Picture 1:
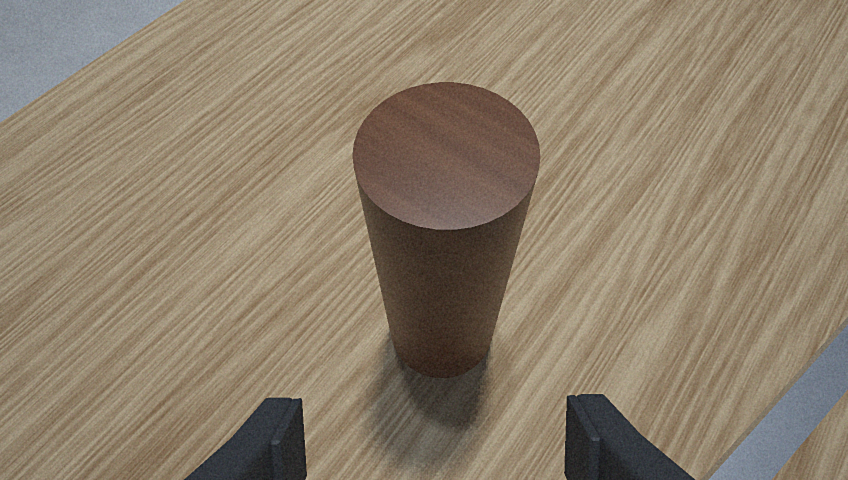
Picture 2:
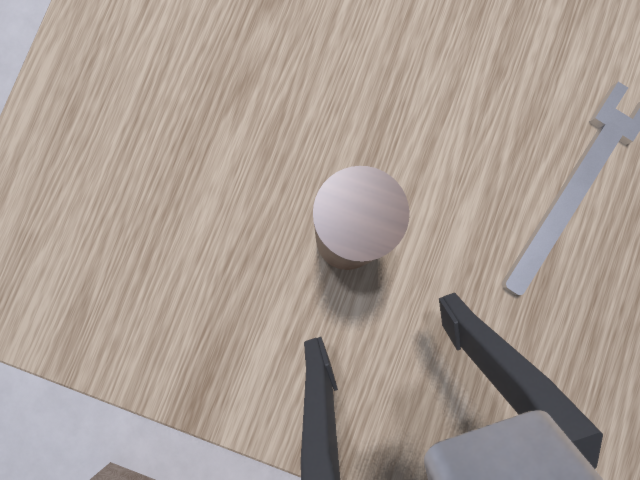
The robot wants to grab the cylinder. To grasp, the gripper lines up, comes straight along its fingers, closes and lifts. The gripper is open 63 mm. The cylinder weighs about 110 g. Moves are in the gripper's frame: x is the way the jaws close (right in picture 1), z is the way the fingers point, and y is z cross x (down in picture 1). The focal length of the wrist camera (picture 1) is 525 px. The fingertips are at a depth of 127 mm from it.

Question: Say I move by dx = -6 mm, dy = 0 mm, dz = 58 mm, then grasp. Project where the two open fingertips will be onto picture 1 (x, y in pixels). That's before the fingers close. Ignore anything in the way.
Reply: (326, 347) and (505, 344)

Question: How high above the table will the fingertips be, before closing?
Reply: 38 mm

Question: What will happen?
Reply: It slips out as the fingers close.
